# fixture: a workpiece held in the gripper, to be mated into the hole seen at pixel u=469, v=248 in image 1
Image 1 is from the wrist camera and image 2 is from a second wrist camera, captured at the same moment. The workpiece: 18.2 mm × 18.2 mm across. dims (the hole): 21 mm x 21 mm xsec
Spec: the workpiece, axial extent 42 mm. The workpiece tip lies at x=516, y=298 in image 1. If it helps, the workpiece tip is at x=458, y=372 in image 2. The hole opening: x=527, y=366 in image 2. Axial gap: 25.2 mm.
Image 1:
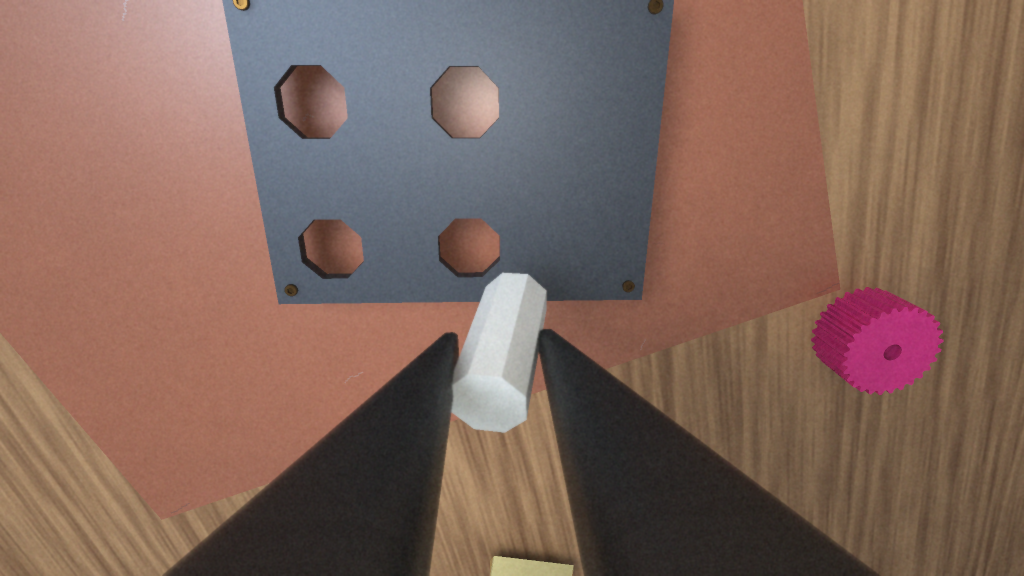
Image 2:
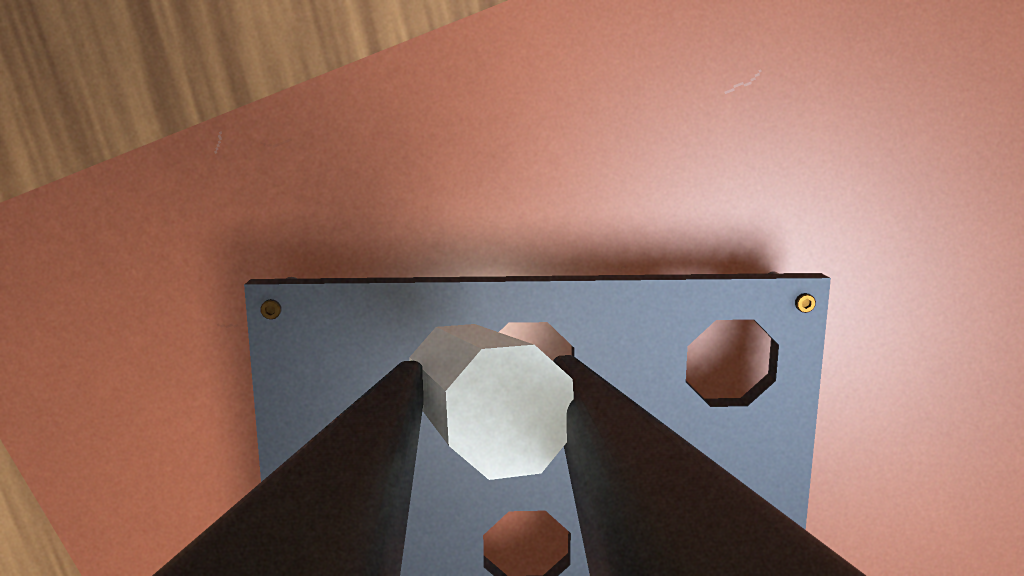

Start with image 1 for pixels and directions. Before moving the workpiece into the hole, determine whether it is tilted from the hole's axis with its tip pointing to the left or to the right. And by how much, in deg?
Right, 12°
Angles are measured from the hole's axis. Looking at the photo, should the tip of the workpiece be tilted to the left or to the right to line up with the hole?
To the left.
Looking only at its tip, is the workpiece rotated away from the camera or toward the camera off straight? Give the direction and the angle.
Toward the camera, 13°
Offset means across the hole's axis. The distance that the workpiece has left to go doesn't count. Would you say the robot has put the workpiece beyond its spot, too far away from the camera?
Yes
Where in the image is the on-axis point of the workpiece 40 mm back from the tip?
x=489, y=397
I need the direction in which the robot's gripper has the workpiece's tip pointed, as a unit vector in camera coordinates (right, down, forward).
[0.17, -0.55, 0.82]
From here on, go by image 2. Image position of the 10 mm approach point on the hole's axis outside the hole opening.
x=530, y=383
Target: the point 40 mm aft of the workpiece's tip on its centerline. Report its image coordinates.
x=507, y=409
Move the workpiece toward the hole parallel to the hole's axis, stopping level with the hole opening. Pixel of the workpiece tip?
x=460, y=332
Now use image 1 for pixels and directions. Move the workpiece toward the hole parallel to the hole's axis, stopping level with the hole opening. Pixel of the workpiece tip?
x=512, y=270
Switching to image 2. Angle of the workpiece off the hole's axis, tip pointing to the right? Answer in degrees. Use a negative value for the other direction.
-12
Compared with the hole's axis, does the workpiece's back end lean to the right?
Yes
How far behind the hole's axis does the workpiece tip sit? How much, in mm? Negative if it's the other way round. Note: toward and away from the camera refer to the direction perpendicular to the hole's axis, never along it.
-9.1
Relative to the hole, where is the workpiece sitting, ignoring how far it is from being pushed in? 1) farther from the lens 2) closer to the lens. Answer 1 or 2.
2
